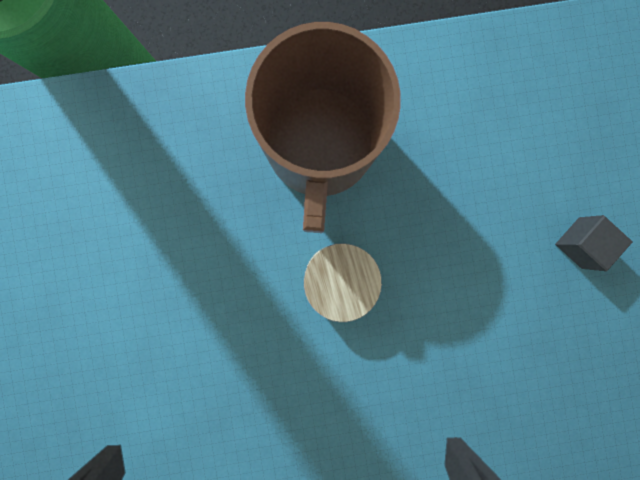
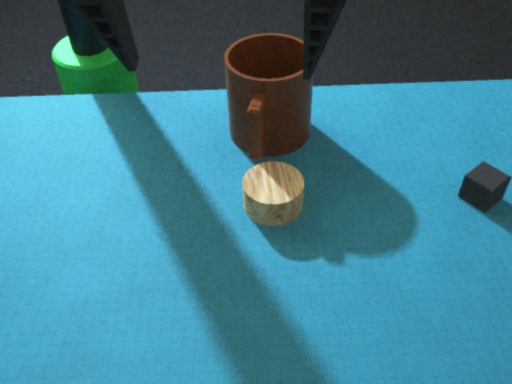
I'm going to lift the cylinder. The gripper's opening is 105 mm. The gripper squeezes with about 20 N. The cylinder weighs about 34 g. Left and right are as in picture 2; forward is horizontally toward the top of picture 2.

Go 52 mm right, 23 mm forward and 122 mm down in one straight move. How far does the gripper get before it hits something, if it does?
All the way
